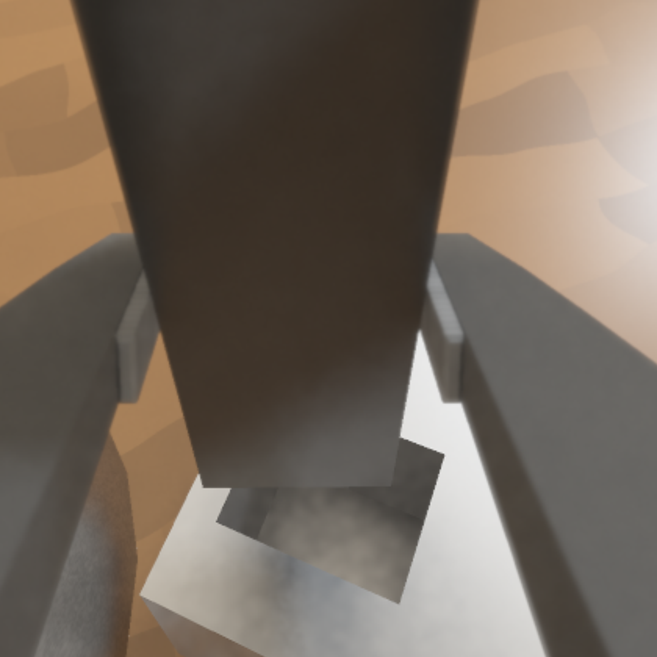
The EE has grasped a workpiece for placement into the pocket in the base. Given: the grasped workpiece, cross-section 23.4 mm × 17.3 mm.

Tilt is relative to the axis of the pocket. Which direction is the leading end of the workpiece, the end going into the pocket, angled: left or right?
left

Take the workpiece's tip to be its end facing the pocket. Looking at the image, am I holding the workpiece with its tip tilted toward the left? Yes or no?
Yes

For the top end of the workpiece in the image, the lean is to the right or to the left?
right

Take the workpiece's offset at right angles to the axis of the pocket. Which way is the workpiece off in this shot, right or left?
It's off to the left.

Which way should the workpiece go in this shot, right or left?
It should go right.

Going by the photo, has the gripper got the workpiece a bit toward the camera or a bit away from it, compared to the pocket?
A bit away from the camera, 1.7 mm.

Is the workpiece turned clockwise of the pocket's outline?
No.
